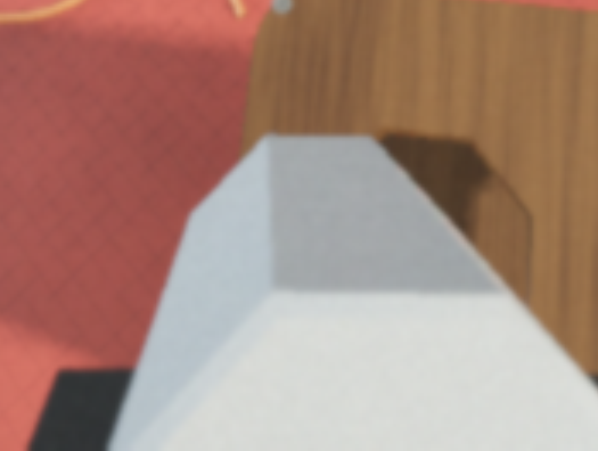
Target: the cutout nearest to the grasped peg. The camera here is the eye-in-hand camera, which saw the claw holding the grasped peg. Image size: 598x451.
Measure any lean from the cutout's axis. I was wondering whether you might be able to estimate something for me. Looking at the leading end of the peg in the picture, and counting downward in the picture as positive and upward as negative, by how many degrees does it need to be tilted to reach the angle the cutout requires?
+7°
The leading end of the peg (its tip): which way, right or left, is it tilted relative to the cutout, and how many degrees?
Left, 12°
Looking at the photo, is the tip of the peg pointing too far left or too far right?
It's pointing too far left.
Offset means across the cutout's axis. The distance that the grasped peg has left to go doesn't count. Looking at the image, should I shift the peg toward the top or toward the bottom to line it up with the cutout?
Shift it toward the bottom of the image.
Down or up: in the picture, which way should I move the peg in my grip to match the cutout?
down
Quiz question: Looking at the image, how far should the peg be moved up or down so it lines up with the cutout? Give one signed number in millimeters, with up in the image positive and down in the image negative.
-1 mm
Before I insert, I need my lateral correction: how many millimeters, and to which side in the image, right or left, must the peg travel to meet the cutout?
7 mm, right
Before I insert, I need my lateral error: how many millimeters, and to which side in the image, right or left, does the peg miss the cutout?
7 mm, left
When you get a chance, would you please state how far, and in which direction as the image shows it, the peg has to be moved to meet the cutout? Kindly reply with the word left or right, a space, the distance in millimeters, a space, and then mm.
right 7 mm
